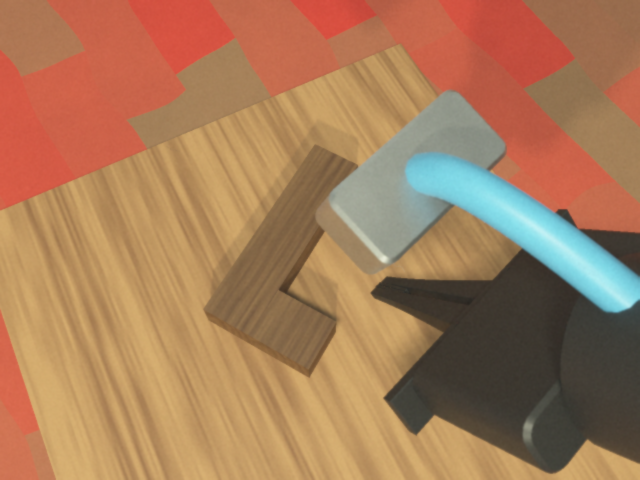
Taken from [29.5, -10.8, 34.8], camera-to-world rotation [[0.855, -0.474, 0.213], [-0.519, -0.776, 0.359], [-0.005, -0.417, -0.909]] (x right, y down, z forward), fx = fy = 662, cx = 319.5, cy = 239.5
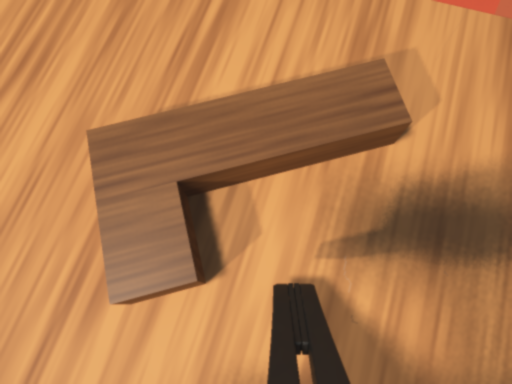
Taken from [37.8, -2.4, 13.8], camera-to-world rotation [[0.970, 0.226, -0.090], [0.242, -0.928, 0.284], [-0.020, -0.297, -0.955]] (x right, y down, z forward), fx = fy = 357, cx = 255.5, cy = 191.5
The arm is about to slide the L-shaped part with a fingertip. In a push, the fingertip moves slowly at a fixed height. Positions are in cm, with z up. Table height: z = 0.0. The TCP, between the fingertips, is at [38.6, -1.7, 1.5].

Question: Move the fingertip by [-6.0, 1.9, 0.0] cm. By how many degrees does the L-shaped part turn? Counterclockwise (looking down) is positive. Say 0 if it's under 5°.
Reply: -24
